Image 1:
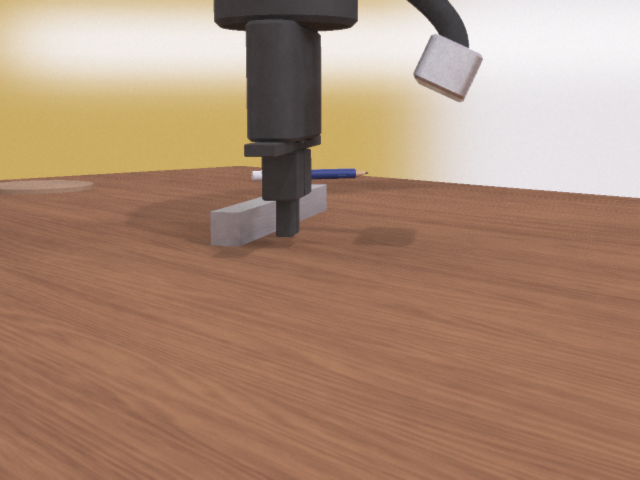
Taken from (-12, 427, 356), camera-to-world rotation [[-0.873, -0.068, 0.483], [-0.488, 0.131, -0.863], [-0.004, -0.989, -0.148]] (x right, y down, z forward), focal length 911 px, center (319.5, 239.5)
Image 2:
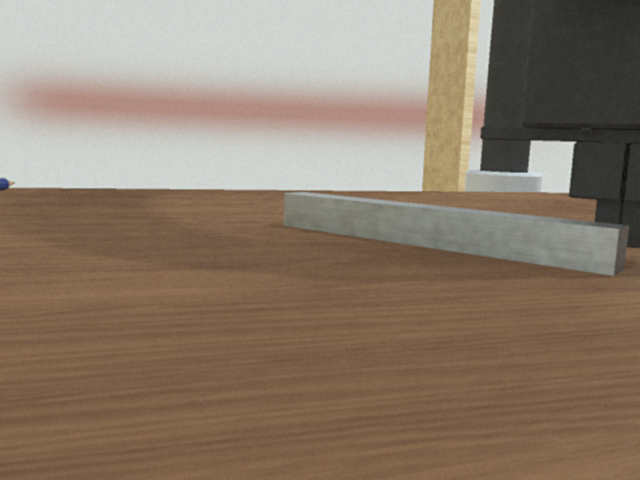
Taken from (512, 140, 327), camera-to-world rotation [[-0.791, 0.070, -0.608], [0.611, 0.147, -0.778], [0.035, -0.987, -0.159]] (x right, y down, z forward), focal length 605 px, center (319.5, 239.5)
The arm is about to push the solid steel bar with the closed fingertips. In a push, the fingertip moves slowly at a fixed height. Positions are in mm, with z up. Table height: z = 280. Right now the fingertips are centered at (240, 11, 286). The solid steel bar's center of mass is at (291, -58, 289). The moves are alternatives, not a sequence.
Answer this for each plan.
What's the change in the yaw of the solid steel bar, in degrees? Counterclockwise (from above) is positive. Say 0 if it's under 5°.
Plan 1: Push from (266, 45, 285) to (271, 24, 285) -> 0
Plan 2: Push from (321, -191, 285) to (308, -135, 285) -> 0
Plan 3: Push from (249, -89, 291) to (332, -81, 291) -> 29
